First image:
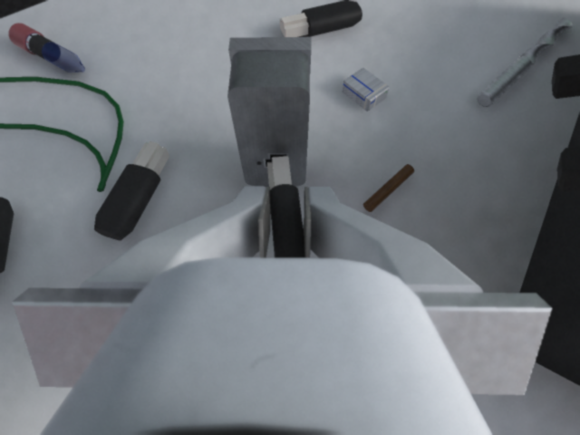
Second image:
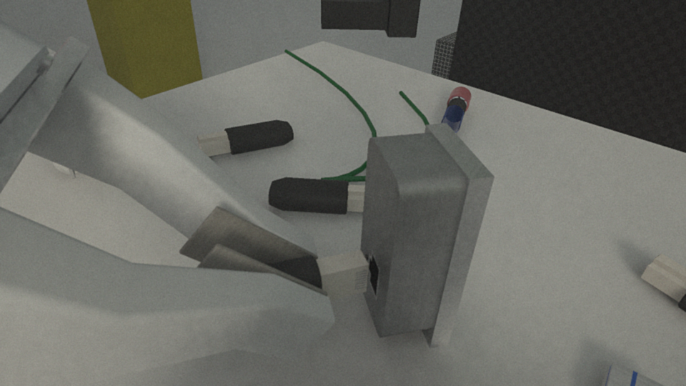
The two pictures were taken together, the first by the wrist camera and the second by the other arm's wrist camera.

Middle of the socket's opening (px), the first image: (278, 162)
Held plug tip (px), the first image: (280, 164)
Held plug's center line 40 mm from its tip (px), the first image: (289, 253)
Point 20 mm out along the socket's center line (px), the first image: (277, 202)
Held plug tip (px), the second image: (363, 270)
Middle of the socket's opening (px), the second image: (374, 275)
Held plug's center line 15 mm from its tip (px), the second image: (316, 281)
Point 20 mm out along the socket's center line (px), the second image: (311, 285)
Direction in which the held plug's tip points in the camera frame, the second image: [0.94, -0.17, 0.29]
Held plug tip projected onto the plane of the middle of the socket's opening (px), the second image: (376, 268)
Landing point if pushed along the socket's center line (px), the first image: (280, 157)

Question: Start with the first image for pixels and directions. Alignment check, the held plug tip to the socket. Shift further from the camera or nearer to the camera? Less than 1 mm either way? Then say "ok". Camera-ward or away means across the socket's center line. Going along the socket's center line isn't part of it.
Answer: Further

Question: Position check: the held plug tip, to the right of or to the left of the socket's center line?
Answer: Right

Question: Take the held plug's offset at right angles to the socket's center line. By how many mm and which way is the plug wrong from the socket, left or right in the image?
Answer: 1 mm right

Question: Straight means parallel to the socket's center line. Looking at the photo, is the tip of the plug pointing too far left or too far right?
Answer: It's pointing too far left.

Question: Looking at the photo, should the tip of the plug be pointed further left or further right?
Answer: It should be pointed further right.

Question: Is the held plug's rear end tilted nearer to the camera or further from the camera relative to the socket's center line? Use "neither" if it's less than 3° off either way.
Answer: neither

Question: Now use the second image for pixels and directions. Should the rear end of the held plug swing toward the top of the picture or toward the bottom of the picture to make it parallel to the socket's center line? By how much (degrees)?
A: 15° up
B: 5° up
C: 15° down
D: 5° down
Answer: B
